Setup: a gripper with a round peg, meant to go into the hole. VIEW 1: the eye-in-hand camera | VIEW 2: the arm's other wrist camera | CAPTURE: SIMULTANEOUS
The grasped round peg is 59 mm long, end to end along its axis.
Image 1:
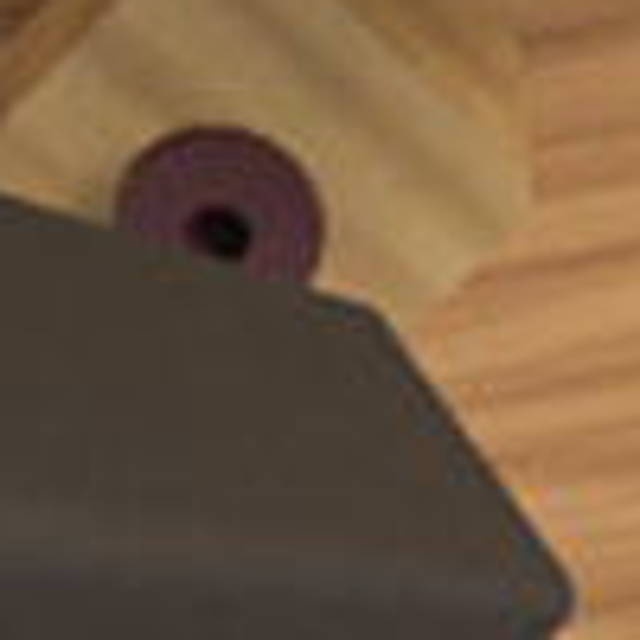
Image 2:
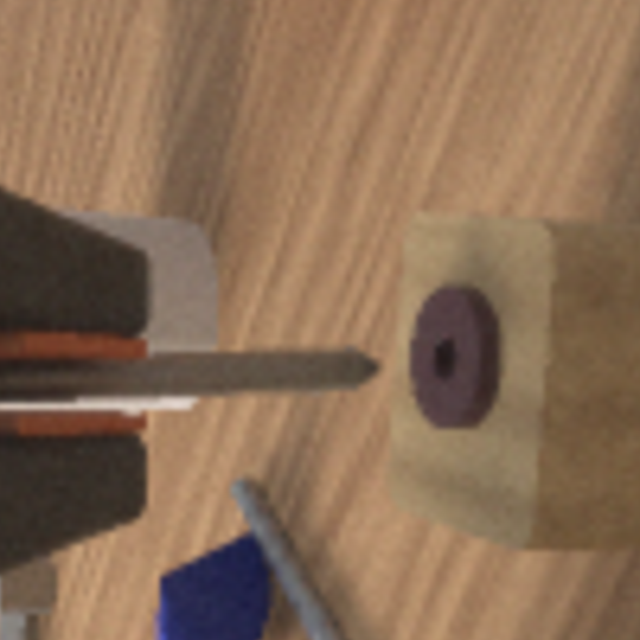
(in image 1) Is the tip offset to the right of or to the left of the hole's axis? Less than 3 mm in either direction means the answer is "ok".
Right
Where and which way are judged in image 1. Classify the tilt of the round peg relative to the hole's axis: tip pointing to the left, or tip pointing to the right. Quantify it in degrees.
Can't tell exactly from this view: probably between 12 degrees left and 26 degrees right. A closer look or another angle would help.
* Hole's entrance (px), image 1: (217, 237)
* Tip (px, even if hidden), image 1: (266, 293)
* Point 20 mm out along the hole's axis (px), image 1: (188, 385)
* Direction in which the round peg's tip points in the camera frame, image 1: [-0.16, -0.58, 0.80]
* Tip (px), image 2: (377, 367)
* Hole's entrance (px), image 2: (443, 357)
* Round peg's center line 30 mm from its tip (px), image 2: (78, 378)
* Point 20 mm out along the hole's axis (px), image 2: (253, 353)
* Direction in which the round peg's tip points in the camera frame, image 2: [0.96, -0.04, 0.27]
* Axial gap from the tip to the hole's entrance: 5.2 mm
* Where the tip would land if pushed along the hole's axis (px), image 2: (425, 368)
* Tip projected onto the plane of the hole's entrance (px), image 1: (272, 257)
